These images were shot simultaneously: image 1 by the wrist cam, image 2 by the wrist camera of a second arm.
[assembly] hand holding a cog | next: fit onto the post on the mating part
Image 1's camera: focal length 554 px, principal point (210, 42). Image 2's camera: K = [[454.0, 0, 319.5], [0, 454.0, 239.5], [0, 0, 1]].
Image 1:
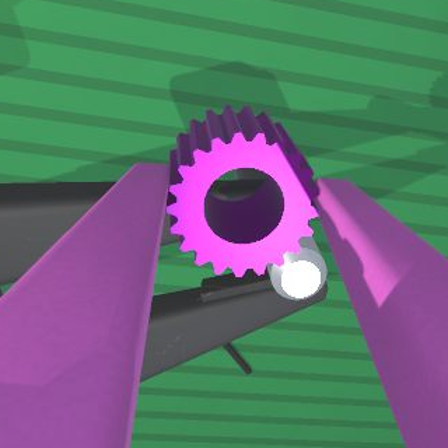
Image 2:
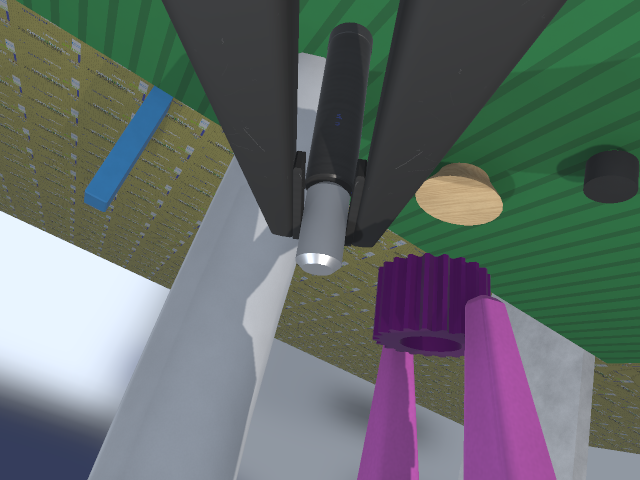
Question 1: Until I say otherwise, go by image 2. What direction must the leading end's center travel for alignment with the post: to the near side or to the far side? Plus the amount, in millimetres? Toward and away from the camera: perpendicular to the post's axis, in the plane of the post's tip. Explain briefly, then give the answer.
Image 2: leading end at (432, 275), post at (317, 269)
Image 1: leading end at (233, 168), post at (301, 279)
Let g be the gap along the axis, d the offset away from image 2's camera, and s the offset to the right in image 2
s ≈ 29.7 mm
In image 2 it looks -2.8 mm out along the axis: 0.93 g + 0.36 d - 0.05 s = -2.8
In image 1 it looks -4.5 mm across the axis (right is positive): 1.0 d - 0.01 s = -4.5
Solving: g = 0.2 mm, d = -4.2 mm
So: 4.2 mm to the far side
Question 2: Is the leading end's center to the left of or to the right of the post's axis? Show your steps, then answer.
Leading end at (432, 275), post at (317, 269)
Gap along the axis ≈ 0.2 mm
Pushed straight on, it lands at (432, 274)
Its miss has a component of 115.0 px right
Scale that way ≈ 3.87 px/mm
Offset = 115.0 / 3.87 = 29.7 mm
So: right
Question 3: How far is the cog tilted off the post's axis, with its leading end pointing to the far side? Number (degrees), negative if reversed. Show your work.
Leading end at (432, 275)
10 mm back along its center line: (431, 313)
If it were straight, that would be at (431, 313)
The difference has a component of 0.0 px to the near side
At about 1.32 px/mm, that's 0.0 / 1.32 = 0.0 mm
Its back end leans asin(0.0 / 10) = 0° that way
So: 0
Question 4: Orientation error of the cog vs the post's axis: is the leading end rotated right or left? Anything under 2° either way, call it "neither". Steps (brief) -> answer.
Leading end at (432, 275)
10 mm back along its center line: (431, 313)
If it were straight, that would be at (431, 313)
The difference has a component of 0.0 px left
At about 4.22 px/mm, that's 0.0 / 4.22 = 0.0 mm
Its back end leans asin(0.0 / 10) = 0° that way
So: neither
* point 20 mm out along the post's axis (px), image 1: (326, 343)
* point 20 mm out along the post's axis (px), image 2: (306, 343)
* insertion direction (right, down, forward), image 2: [0.13, -0.90, 0.42]
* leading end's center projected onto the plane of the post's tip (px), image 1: (233, 167)
